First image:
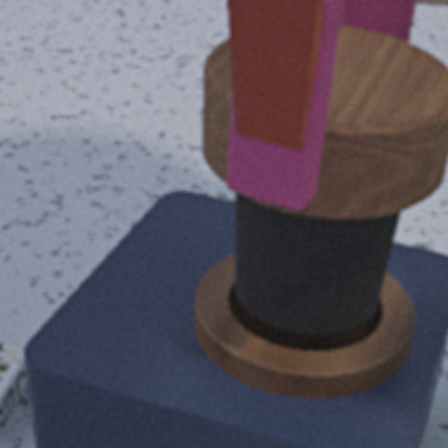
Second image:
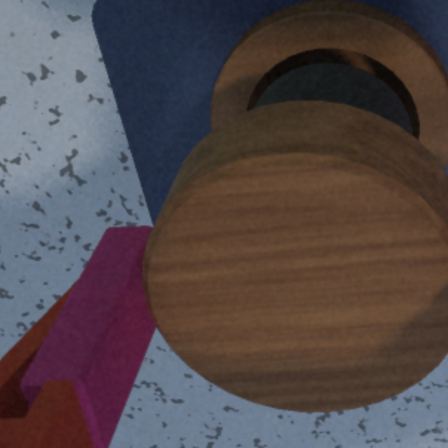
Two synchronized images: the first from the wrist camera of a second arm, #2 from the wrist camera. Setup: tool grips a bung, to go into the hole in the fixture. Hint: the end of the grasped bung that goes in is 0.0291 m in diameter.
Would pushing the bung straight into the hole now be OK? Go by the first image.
Yes. It's lined up and straight, so slide it straight in.
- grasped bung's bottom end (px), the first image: (307, 289)
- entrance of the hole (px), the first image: (306, 302)
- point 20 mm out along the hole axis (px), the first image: (317, 209)
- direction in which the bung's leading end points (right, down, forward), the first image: [-0.09, 0.76, 0.64]
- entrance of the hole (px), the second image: (332, 129)
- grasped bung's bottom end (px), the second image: (331, 137)
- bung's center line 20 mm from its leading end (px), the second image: (320, 202)
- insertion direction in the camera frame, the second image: [0.04, -0.51, 0.86]
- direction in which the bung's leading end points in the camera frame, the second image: [0.04, -0.51, 0.86]
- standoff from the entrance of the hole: 2.9 mm
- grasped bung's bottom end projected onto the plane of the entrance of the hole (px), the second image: (332, 129)
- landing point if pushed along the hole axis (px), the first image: (305, 302)
